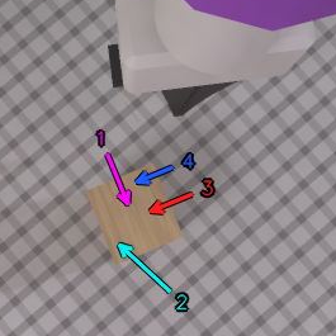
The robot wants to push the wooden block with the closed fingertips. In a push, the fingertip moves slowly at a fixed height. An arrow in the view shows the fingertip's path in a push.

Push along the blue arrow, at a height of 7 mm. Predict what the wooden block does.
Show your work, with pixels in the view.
The push goes from [171, 167] to [137, 181].
In the view, it goes mostly left.
The center of mass is at [133, 216].
The push's line passes above the center of mass.
Pushing left, above the center of mass, turns it counterclockwise.
Answer: It slides, and turns counterclockwise by about 30° (seen from above).
